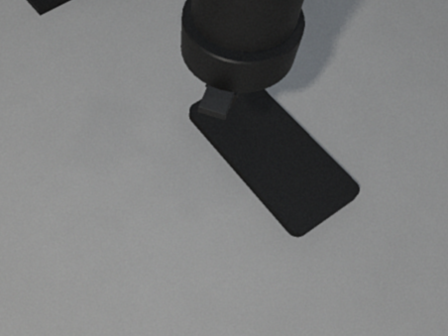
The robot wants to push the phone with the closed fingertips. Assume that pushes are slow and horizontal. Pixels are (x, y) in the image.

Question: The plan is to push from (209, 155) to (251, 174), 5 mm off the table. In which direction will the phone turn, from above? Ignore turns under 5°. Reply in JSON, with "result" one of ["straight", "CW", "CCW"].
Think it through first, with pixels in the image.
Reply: In the image, it goes mostly right.
The center of mass is at (269, 150).
The push's line passes below the center of mass.
Pushing right, below the center of mass, turns it counterclockwise.
Answer: {"result": "CCW"}
